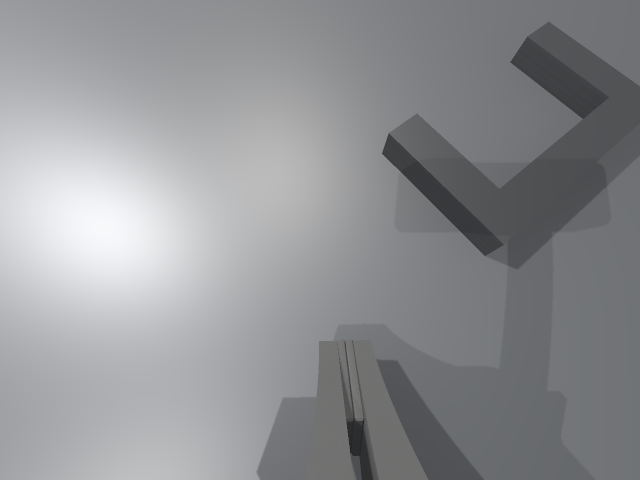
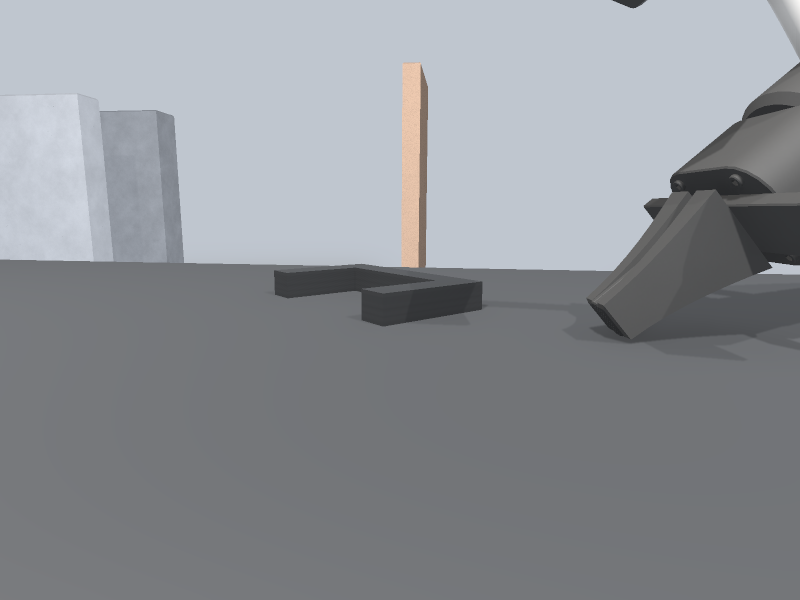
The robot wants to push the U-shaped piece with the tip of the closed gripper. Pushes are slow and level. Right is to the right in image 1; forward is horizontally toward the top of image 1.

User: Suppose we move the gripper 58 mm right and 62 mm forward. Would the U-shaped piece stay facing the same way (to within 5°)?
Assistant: Yes.

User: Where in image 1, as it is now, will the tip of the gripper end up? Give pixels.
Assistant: [483, 193]
